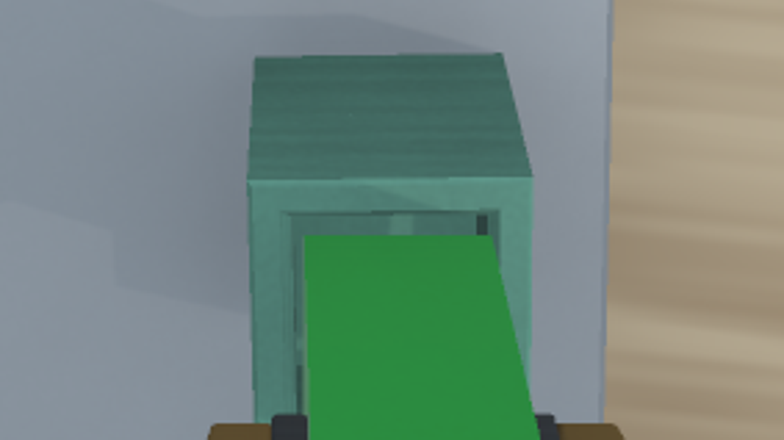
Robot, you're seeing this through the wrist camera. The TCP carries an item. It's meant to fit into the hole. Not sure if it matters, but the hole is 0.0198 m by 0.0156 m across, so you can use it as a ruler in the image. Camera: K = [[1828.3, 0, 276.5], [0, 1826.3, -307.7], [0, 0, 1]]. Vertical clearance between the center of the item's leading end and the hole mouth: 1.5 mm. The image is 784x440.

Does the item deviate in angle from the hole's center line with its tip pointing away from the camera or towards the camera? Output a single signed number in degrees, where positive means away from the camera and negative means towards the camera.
2.4

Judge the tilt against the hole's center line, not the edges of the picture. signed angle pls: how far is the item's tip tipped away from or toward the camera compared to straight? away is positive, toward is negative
+2.4°

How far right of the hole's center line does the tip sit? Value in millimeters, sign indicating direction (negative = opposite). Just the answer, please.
0

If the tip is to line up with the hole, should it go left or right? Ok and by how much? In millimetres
0 mm

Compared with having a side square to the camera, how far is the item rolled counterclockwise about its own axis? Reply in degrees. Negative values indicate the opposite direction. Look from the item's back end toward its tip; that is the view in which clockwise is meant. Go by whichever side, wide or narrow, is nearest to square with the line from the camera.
-6.9

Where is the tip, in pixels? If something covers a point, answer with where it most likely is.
[395, 340]

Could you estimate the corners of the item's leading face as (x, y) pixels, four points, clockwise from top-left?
[313, 239], [480, 239], [476, 438], [312, 438]

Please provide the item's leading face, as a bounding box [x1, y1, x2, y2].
[312, 239, 480, 438]

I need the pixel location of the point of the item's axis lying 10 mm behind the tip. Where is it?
[404, 412]

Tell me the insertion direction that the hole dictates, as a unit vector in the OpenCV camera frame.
[0.01, -0.24, 0.97]

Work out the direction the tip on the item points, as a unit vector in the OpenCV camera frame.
[0.00, -0.19, 0.98]

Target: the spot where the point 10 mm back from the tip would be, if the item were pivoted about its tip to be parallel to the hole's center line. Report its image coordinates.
[402, 418]

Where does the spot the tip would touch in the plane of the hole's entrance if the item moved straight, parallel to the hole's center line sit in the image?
[394, 329]
